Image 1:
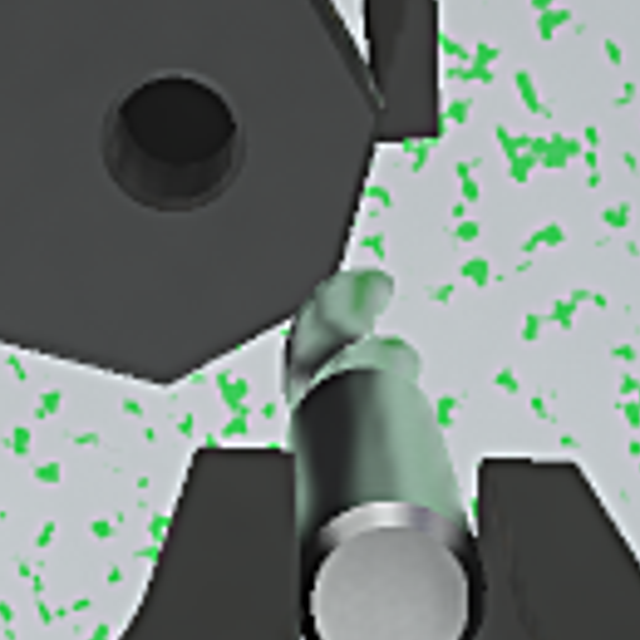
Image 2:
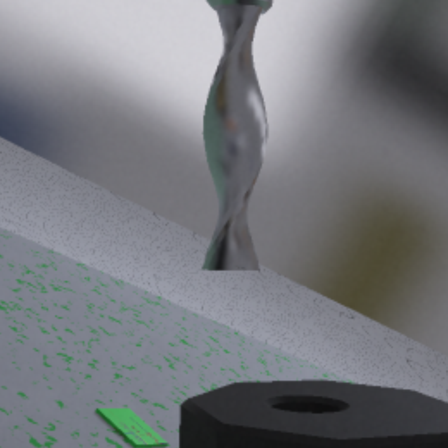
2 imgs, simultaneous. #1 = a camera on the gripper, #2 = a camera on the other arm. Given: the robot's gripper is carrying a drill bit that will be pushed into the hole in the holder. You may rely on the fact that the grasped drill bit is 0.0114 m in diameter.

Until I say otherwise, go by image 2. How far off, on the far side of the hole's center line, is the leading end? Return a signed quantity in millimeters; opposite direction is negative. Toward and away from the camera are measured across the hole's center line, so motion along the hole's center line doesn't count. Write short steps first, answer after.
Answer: Leading end at [231, 269], hole at [307, 403]
Gap along the axis ≈ 21.2 mm
Pushed straight in, it lands at [226, 384]
Its miss has a component of 15.5 px farther from the camera
Scale that way ≈ 1.1 px/mm
Offset = 15.5 / 1.1 = 14.1 mm
So: 14.1

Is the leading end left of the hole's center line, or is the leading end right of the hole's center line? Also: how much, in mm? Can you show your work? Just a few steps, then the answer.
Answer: Leading end at [231, 269], hole at [307, 403]
Gap along the axis ≈ 21.2 mm
Pushed straight in, it lands at [226, 384]
Its miss has a component of 81.4 px left
Scale that way ≈ 5.68 px/mm
Offset = 81.4 / 5.68 = 14.3 mm
So: 14.3 mm left

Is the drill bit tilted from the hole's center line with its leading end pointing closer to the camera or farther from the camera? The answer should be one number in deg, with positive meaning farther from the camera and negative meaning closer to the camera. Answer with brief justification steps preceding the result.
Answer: If it were straight, the drill bit would be seen about 87° from end-on
It's seen about 85° from end-on
Its rear end leans 87 - 85 = 2° closer to the camera, so its leading end points farther from the camera
So: 2
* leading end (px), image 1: [341, 313]
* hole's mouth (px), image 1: [174, 140]
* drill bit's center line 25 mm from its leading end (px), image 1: [352, 377]
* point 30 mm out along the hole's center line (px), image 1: [161, 201]
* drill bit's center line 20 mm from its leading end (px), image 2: [234, 156]
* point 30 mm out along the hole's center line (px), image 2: [316, 224]
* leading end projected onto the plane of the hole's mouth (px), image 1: [334, 261]
